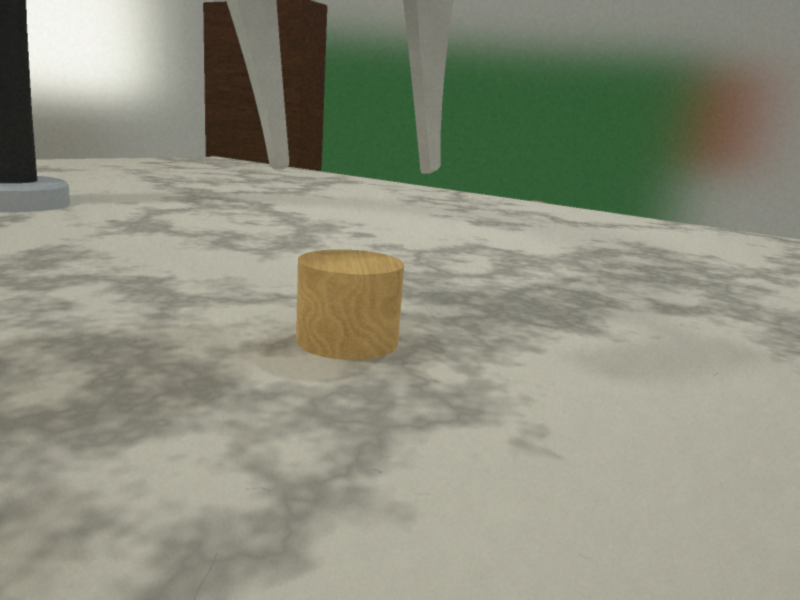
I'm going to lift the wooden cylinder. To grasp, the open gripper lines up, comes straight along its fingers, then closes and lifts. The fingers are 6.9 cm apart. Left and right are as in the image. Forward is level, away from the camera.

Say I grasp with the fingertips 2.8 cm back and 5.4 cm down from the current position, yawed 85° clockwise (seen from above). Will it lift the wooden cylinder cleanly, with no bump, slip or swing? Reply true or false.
true
